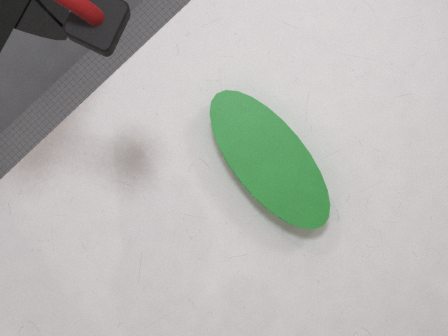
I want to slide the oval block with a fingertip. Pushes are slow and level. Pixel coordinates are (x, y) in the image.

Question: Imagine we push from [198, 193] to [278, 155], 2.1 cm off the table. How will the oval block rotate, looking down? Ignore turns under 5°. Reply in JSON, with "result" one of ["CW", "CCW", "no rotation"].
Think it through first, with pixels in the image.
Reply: In the image, it goes mostly right.
The center of mass is at [268, 160].
The push's line passes through the center of mass.
Pushing right, through the center of mass, slides it with almost no turn.
Answer: {"result": "no rotation"}
